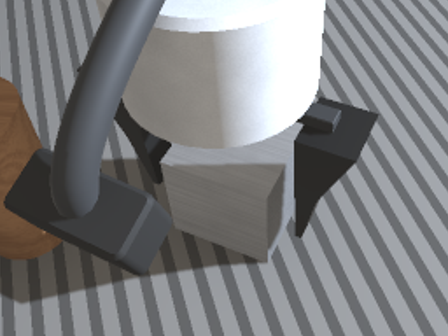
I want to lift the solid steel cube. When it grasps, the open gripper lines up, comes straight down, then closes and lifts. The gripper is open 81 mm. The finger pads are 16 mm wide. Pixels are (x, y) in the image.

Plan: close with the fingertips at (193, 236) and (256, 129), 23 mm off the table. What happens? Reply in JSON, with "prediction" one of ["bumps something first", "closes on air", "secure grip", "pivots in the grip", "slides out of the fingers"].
{"prediction": "secure grip"}
